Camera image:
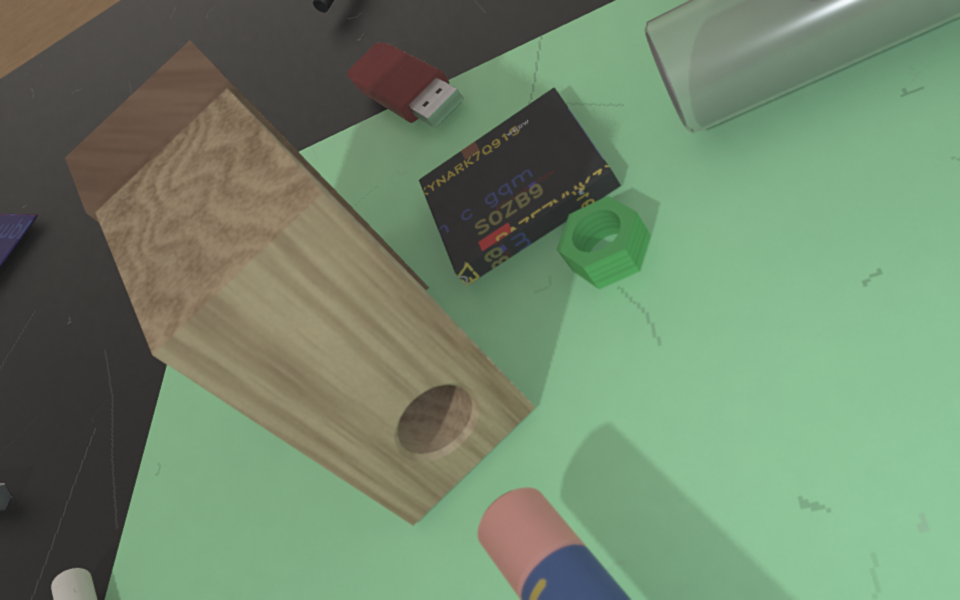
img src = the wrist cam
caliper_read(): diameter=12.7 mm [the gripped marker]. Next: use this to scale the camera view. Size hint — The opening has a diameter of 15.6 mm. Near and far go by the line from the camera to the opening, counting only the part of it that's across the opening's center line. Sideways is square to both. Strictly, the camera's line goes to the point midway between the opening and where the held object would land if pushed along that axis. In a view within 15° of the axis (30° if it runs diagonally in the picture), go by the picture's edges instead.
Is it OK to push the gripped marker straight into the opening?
Not yet. Move the gripped marker 1 mm away from the viewer. Then push it straight in.
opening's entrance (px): x=438, y=423
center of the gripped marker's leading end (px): x=508, y=514
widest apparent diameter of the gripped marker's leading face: 66 px
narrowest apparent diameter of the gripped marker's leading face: 39 px
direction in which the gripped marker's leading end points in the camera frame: [-0.49, -0.47, 0.73]
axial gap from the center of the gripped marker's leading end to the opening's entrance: 26 mm
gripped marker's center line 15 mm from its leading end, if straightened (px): x=560, y=581
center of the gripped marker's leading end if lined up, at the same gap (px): x=511, y=517
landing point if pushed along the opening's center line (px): x=434, y=420
